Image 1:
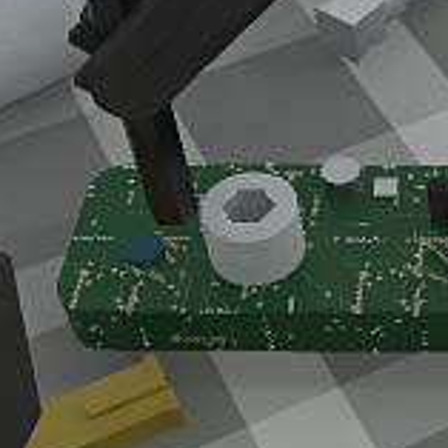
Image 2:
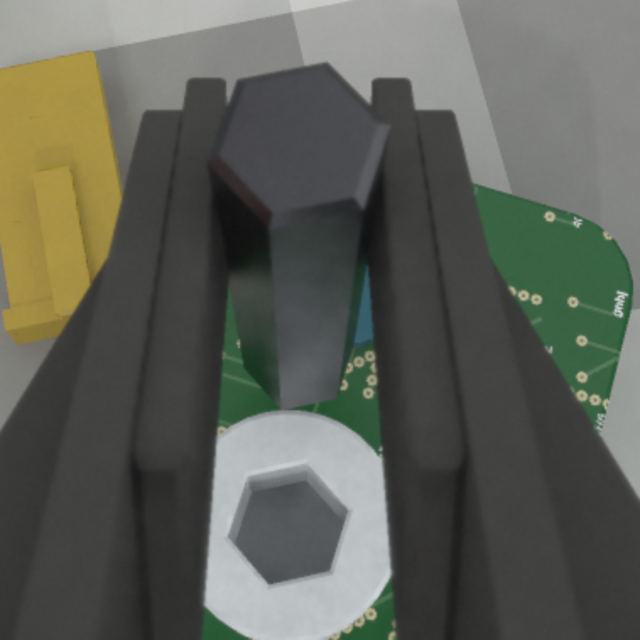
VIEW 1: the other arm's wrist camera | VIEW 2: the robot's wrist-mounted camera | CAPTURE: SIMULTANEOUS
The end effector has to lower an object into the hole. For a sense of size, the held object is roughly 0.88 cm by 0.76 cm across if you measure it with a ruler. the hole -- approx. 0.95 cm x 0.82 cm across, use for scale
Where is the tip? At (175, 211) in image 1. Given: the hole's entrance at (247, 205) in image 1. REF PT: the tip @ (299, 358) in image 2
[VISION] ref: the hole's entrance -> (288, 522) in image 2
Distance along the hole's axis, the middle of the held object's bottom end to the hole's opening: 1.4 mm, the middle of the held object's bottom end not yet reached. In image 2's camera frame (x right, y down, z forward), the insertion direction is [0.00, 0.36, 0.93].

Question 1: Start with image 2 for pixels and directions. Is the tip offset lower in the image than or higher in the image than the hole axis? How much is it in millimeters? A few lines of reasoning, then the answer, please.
Tip at (299, 358), hole at (288, 522)
Gap along the axis ≈ 1.4 mm
Pushed straight in, it lands at (299, 361)
Its miss has a component of 160.8 px toward the top of the picture
Scale that way ≈ 12.98 px/mm
Offset = 160.8 / 12.98 = 12.4 mm
Answer: Higher, 12.4 mm
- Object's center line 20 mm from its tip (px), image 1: (149, 124)
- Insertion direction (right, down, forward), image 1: [0.02, 0.65, 0.76]
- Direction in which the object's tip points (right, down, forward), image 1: [0.02, 0.65, 0.76]
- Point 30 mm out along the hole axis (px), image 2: (284, 469)
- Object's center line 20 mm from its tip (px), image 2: (299, 293)
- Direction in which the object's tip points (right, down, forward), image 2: [0.00, 0.36, 0.93]
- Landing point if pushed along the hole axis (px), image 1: (176, 217)
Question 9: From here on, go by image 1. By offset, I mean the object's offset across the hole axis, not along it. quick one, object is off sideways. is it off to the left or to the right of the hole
to the left
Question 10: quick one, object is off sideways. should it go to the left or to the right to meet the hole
to the right
